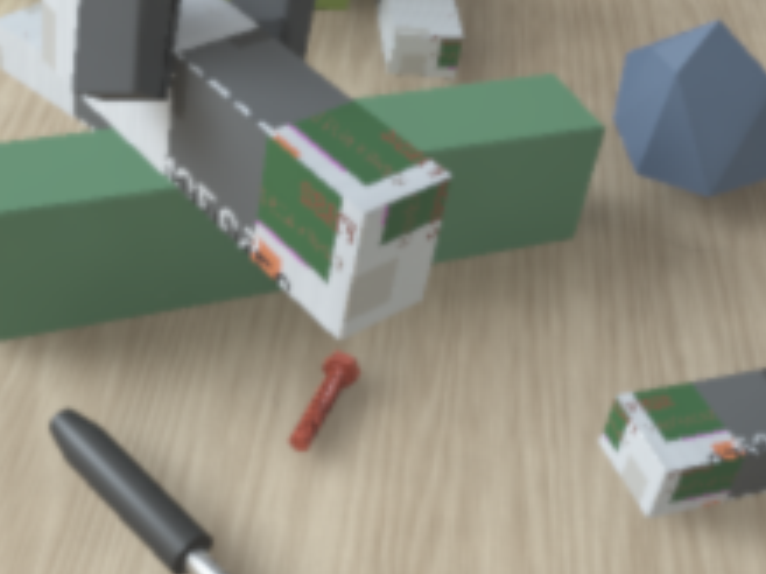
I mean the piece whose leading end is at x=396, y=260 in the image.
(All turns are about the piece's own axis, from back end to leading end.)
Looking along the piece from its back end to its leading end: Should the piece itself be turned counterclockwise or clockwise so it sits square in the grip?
counterclockwise
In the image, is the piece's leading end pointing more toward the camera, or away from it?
toward
